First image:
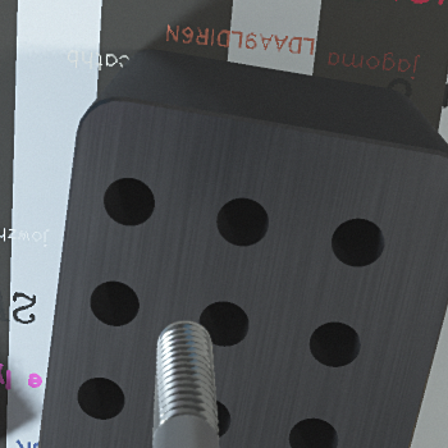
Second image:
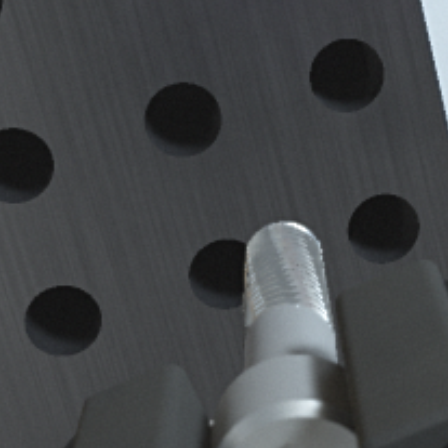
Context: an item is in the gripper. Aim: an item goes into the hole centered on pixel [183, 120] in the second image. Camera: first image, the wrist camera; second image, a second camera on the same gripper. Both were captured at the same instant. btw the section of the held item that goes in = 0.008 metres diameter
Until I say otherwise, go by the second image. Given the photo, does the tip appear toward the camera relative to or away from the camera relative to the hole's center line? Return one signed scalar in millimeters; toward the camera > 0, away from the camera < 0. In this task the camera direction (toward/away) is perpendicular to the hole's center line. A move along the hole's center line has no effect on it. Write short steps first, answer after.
The second image: tip at [283, 256], hole at [183, 120]
The first image: tip at [184, 343], hole at [223, 324]
Let g be the gap along the axis, d the offset away from the second image's camera, and s the offset to the right in the second image
s ≈ 6.7 mm
In the second image it looks 15.3 mm out along the axis: 0.25 g + 0.96 d - 0.09 s = 15.3
In the first image it looks 3.1 mm out along the axis: 0.54 g - 0.84 d - 0.09 s = 3.1
Solving: g = 23.2 mm, d = 10.5 mm
Answer: -10.5

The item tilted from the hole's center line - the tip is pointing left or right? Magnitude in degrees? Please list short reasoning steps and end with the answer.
Tip at [283, 256]
30 mm back along its center line: [294, 408]
If it were straight, that would be at [330, 394]
The difference has a component of 38.7 px left
At about 13.04 px/mm, that's 38.7 / 13.04 = 3.0 mm
Its rear end leans asin(3.0 / 30) = 6° that way, so its tip points right
Answer: Right, 6°

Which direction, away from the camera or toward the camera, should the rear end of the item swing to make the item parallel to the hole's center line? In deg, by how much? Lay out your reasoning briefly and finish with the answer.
If it were straight, the item would be seen about 22° from end-on
It's seen about 23° from end-on
Its rear end leans 23 - 22 = 1° away from the camera, so its tip points toward the camera
Answer: Toward, 1°
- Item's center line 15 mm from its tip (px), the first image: [185, 416]
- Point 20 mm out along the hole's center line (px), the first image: [218, 399]
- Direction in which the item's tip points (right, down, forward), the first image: [-0.02, -0.22, 0.98]
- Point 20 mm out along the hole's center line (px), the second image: [191, 168]
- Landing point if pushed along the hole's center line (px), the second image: [259, 188]
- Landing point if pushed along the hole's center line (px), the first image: [196, 264]
